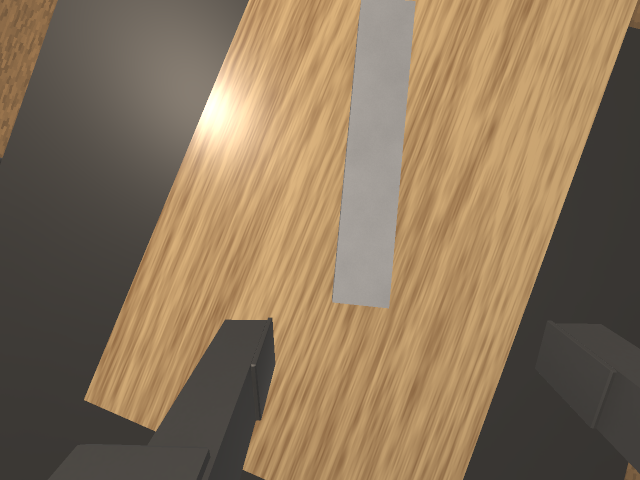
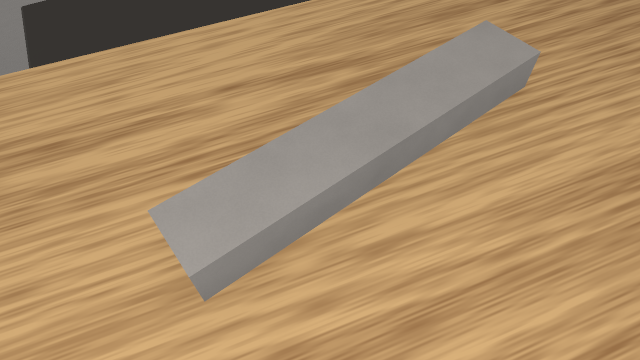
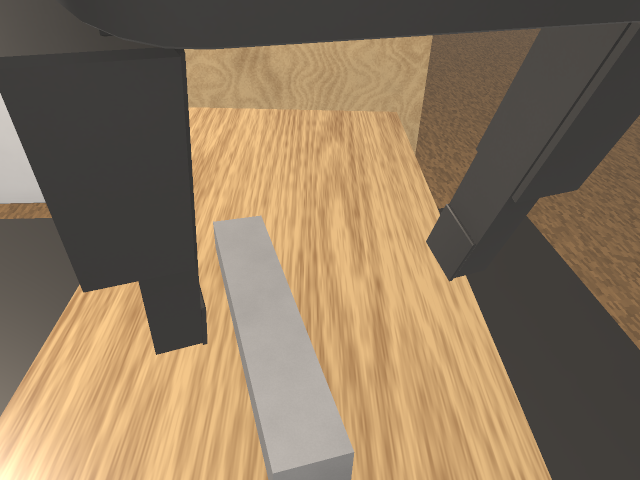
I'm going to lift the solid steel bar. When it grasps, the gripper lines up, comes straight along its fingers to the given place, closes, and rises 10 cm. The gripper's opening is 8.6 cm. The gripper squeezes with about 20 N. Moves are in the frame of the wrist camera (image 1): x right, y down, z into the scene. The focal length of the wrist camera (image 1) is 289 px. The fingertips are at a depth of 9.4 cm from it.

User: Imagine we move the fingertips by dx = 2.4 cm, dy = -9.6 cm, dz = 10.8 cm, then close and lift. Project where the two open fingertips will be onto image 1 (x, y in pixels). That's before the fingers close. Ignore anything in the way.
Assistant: (331, 150) and (455, 149)

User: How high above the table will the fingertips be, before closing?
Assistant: 1.3 cm

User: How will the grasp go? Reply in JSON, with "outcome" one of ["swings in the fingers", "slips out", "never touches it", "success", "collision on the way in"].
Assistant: {"outcome": "success"}
